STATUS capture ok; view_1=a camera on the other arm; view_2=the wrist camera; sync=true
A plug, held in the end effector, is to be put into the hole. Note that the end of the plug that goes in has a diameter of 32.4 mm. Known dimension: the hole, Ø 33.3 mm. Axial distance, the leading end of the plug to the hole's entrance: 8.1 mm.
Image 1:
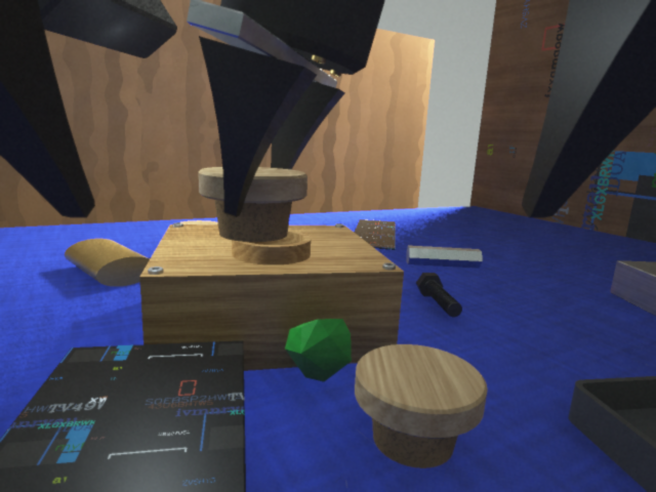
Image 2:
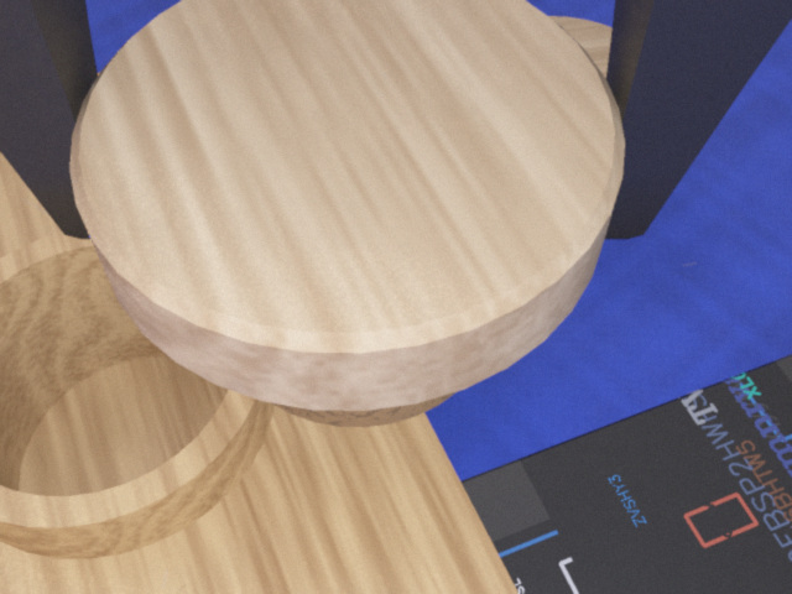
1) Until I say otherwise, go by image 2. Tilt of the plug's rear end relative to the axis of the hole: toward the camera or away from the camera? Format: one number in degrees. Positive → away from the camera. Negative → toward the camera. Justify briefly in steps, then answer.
If it were straight, the plug would be seen about 35° from end-on
It's seen about 35° from end-on
Its rear end leans 35 - 35 = 0°
=> 0

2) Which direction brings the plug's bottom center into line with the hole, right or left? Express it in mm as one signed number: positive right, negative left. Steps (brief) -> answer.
Bottom at (359, 304), hole at (89, 358)
Gap along the axis ≈ 8.1 mm
Pushed straight in, it lands at (362, 345)
Its miss has a component of 264.5 px right
Scale that way ≈ 8.98 px/mm
Offset = 264.5 / 8.98 = 29.5 mm
=> -29.5

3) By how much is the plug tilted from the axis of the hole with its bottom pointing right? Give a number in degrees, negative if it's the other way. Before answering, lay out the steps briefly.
Bottom at (359, 304)
20 mm back along its center line: (351, 174)
If it were straight, that would be at (350, 174)
The difference has a component of 1.1 px right
At about 11.09 px/mm, that's 1.1 / 11.09 = 0.1 mm
Its rear end leans asin(0.1 / 20) = 0° that way
=> 0

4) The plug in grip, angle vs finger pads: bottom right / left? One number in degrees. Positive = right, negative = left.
0
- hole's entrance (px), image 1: (271, 237)
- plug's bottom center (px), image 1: (253, 234)
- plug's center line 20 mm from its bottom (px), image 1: (254, 188)
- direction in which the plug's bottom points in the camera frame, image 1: [-0.05, 0.97, 0.25]
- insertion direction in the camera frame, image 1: [-0.05, 0.97, 0.24]
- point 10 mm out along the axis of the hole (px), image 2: (62, 307)
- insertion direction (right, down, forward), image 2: [0.01, 0.58, 0.81]
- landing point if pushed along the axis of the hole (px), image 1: (253, 251)

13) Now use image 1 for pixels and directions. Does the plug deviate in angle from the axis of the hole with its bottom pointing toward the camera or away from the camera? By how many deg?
0°
